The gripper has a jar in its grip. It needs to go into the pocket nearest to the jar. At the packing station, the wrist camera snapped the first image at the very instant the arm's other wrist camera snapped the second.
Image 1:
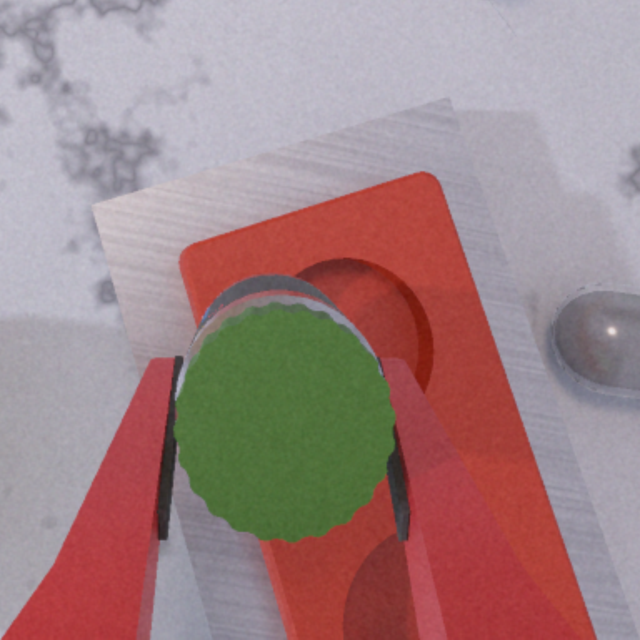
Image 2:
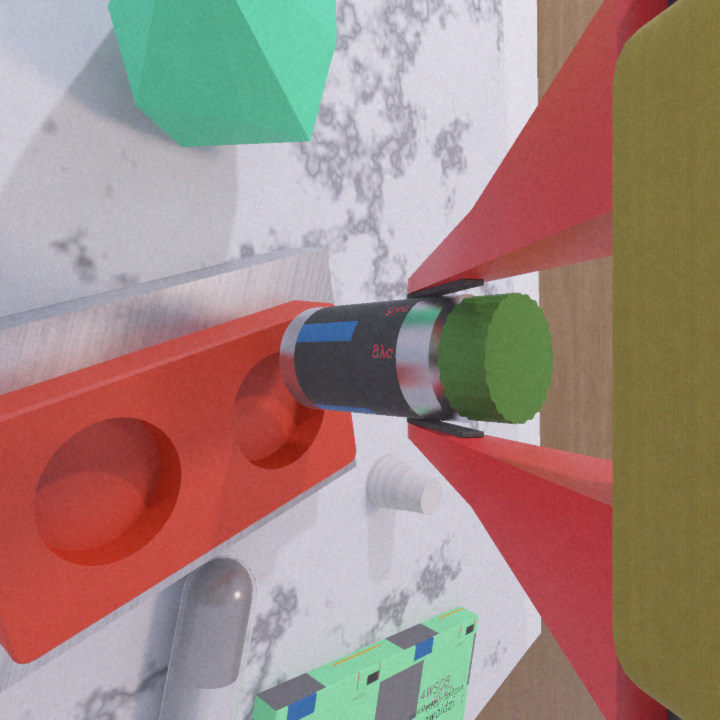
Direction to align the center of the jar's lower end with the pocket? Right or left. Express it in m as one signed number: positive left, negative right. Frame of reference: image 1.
-0.0186
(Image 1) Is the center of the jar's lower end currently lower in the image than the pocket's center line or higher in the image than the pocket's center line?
higher
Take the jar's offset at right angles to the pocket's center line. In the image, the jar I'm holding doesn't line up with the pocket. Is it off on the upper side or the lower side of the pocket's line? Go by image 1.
upper
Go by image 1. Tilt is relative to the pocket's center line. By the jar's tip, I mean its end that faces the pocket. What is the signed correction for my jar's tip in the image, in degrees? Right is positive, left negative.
-7.1°
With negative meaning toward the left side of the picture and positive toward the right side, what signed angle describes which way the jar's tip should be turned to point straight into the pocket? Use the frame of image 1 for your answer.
-7.1°
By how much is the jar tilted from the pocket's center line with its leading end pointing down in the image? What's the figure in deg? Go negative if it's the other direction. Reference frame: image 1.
-3.1
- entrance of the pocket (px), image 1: (347, 349)
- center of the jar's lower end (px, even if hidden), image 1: (271, 350)
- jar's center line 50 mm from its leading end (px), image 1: (279, 395)
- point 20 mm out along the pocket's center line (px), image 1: (369, 357)
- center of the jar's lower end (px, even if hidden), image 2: (315, 358)
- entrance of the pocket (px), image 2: (282, 410)
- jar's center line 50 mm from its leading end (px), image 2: (446, 358)
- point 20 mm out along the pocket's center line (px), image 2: (324, 422)
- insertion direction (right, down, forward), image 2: [-0.73, -0.12, 0.67]
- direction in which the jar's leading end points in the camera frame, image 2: [-0.70, 0.00, 0.72]
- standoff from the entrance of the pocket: 0.0128 m
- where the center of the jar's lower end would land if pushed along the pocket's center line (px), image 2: (288, 353)
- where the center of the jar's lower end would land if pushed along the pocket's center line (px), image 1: (262, 345)
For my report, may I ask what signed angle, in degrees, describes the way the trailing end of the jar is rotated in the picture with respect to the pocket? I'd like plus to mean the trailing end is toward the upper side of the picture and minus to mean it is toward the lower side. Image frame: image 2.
+6.3°
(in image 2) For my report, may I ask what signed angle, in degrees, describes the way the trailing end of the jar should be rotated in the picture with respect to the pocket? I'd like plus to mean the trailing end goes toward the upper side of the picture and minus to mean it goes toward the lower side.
-6.3°
